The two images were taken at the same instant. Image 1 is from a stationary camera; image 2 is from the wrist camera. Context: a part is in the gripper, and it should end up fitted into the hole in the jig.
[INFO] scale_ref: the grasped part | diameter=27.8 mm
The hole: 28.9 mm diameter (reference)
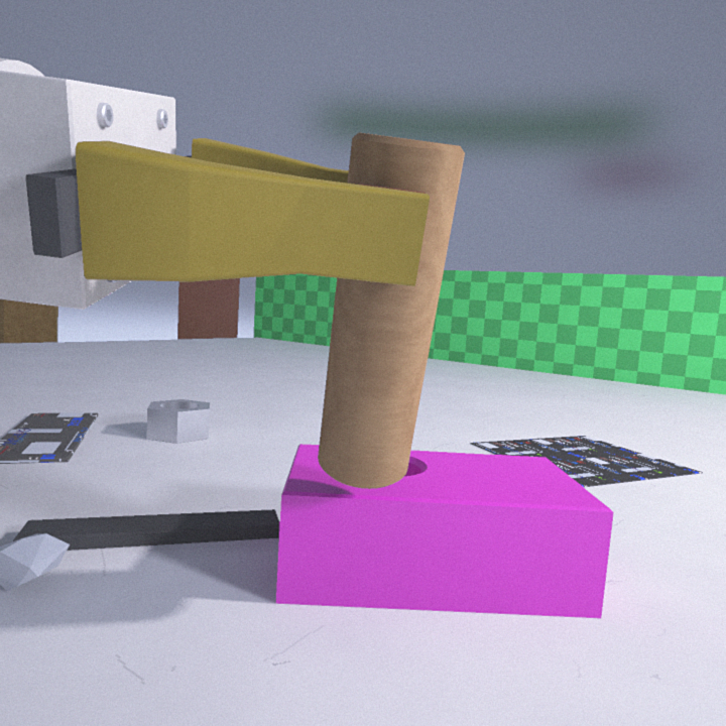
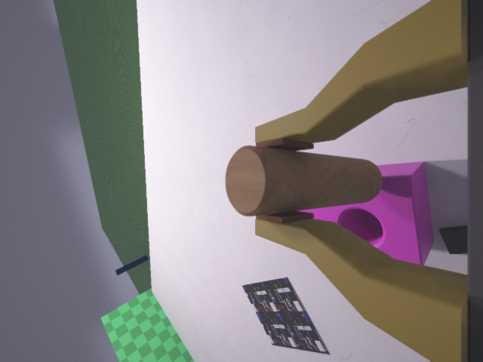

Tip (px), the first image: (362, 464)
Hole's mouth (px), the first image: (384, 463)
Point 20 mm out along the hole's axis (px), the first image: (387, 411)
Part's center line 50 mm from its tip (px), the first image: (384, 310)
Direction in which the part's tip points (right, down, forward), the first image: [-0.12, 0.92, 0.38]
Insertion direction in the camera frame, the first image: [-0.06, 0.99, 0.11]
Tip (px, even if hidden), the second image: (359, 180)
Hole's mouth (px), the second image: (359, 228)
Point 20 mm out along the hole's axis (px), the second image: (347, 240)
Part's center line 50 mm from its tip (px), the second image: (311, 180)
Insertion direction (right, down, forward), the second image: [0.72, -0.28, 0.64]
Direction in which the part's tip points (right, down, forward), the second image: [0.79, 0.00, 0.61]
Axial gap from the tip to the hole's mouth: 10 mm
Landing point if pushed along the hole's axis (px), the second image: (366, 176)
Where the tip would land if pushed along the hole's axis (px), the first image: (360, 496)
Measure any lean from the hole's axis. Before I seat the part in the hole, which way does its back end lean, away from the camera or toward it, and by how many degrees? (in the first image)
Toward the camera, by 16 degrees.
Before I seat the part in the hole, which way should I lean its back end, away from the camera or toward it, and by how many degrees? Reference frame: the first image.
Away from the camera, by 16 degrees.
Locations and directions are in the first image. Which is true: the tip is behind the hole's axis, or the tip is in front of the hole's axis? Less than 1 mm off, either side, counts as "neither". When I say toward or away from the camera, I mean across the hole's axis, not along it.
In front
